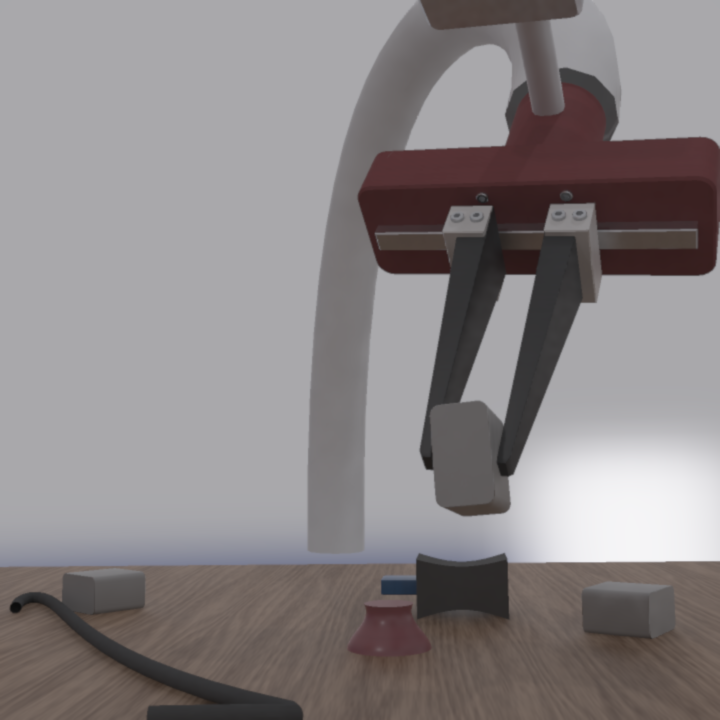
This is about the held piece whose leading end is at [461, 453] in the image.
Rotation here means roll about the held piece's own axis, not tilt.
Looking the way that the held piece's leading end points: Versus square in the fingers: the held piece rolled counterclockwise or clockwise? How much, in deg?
Clockwise, 11°
